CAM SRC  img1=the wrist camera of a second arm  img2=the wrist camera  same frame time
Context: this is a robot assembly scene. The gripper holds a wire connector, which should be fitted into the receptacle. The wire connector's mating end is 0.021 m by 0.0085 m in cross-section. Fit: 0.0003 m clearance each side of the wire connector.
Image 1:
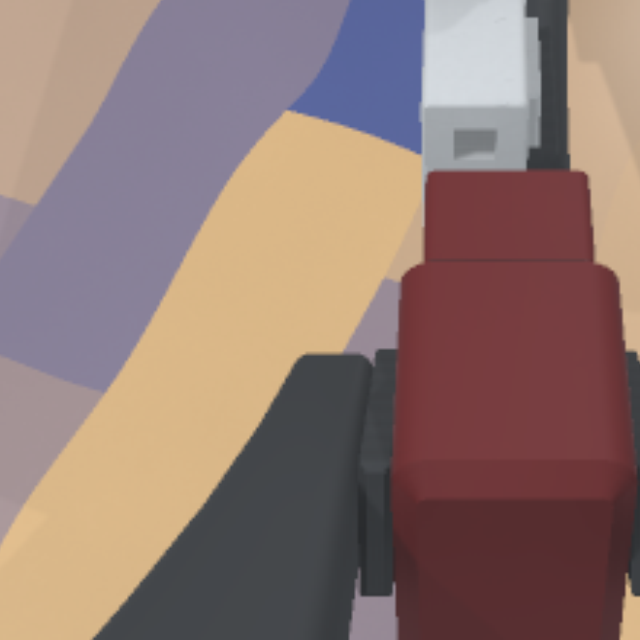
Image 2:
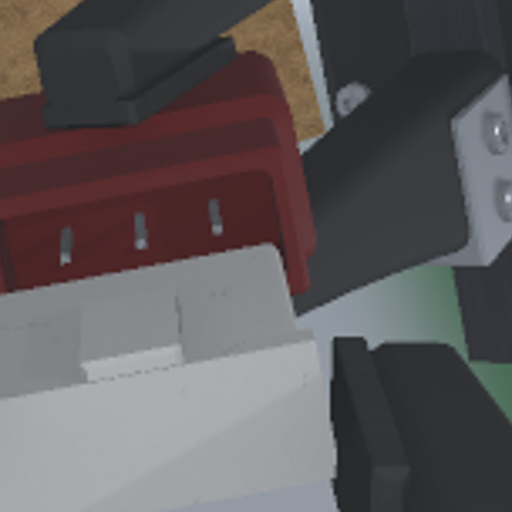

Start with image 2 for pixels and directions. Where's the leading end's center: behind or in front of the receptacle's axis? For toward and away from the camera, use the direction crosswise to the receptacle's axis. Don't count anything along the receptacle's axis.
behind
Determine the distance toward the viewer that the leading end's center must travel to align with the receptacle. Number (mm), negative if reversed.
2
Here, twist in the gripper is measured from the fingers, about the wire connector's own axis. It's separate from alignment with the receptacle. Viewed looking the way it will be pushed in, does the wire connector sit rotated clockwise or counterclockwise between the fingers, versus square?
counterclockwise
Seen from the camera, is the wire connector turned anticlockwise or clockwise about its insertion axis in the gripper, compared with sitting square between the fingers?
Anticlockwise
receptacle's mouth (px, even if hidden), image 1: [504, 279]
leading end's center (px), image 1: [474, 197]
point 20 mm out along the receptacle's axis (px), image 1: [500, 104]
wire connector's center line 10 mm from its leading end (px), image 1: [474, 114]
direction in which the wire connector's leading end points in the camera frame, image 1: [0.01, 0.62, -0.79]
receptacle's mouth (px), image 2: [141, 250]
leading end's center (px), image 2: [143, 324]
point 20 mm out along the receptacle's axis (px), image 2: [145, 350]
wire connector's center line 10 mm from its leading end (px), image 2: [145, 379]
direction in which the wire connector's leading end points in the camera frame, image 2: [0.00, -0.14, 0.99]
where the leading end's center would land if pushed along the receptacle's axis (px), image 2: [142, 280]
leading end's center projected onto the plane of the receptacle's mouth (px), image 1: [474, 282]
